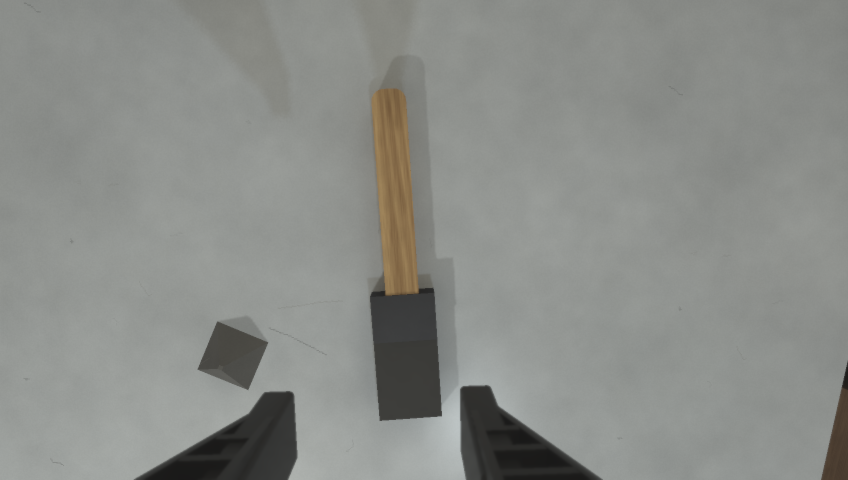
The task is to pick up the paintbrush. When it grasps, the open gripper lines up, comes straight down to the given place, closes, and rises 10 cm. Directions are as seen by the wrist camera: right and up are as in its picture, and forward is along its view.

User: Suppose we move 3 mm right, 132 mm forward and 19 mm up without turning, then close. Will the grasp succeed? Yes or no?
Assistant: No

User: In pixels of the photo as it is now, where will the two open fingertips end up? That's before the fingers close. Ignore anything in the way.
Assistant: (368, 293) and (447, 291)

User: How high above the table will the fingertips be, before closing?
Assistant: 16 mm

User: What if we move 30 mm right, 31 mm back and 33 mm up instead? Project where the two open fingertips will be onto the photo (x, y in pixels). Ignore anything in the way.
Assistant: (408, 314) and (626, 308)

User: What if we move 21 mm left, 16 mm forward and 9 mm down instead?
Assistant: (240, 436) and (385, 431)

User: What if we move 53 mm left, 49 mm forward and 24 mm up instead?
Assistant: (186, 305) and (303, 302)

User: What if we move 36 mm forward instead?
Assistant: (325, 383) and (451, 379)

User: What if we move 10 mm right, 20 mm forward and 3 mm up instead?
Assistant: (348, 390) and (488, 385)

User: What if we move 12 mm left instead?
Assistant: (249, 425) and (413, 420)
